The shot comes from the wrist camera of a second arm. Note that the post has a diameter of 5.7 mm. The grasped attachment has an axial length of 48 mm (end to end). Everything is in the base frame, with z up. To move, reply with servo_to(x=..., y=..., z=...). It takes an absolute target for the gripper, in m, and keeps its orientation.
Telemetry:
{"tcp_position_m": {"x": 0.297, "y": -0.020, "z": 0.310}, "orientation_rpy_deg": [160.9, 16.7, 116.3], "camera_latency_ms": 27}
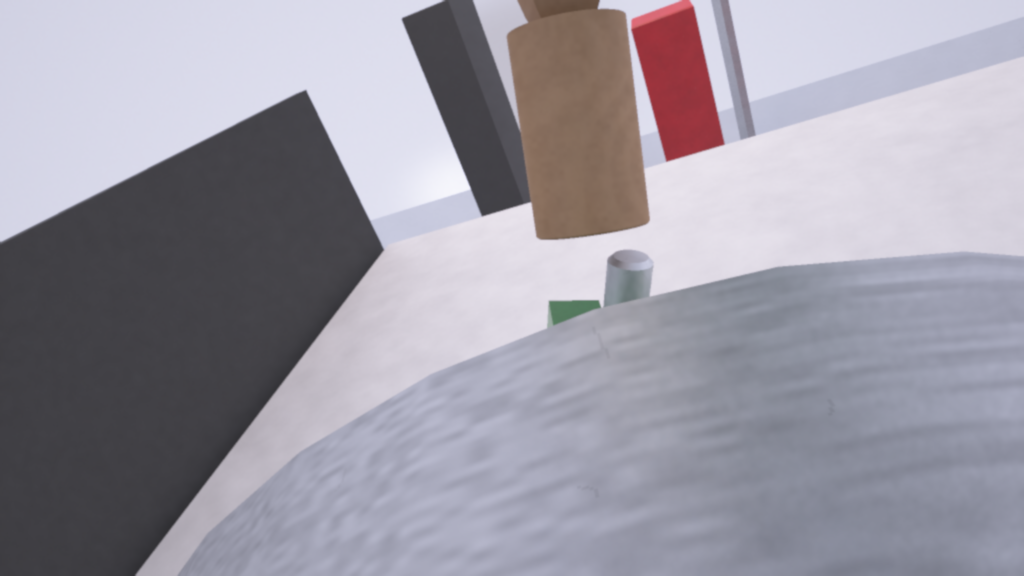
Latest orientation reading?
[160.9, 16.7, 116.3]

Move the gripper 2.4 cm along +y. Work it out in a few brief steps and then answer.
Now at {"x": 0.297, "y": -0.020, "z": 0.310}
Move by {"x": 0.000, "y": 0.024, "z": 0.000}
x: 0.297 + 0.000 = 0.297
y: -0.020 + 0.024 = 0.004
z: 0.310 + 0.000 = 0.310
Answer: servo_to(x=0.297, y=0.004, z=0.310)
